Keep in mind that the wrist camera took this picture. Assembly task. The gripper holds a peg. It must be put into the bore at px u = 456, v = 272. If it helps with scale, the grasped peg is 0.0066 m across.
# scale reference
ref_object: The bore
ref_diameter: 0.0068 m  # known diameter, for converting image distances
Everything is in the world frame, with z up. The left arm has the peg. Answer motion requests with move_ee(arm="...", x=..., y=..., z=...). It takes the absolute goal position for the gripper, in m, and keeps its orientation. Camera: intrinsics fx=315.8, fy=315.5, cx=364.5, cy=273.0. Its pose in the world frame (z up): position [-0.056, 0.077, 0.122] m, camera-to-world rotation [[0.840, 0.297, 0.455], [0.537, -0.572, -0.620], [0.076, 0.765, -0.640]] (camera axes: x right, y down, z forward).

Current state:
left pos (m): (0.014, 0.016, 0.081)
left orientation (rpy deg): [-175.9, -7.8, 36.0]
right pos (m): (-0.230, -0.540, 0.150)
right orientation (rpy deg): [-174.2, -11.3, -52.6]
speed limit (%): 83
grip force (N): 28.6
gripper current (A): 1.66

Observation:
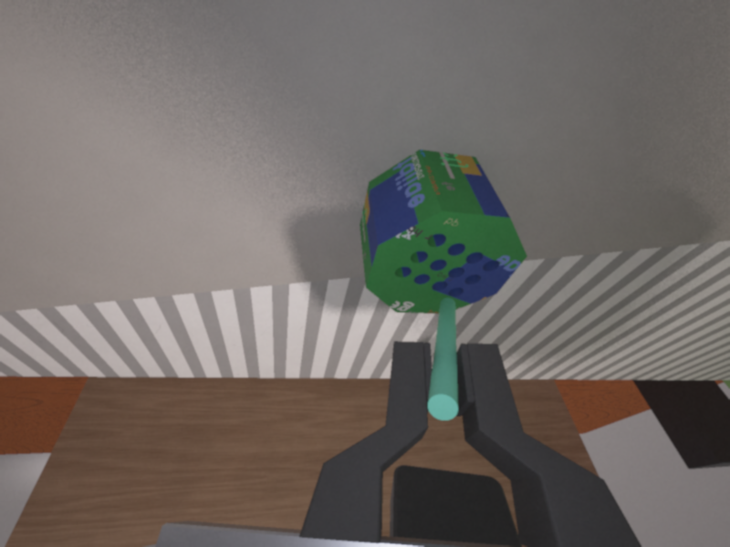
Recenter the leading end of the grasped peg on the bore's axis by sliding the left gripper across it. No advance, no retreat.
move_ee(arm="left", x=0.007, y=0.030, z=0.081)
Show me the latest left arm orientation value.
[-175.9, -7.8, 36.0]
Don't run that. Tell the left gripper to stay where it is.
move_ee(arm="left", x=0.014, y=0.016, z=0.081)
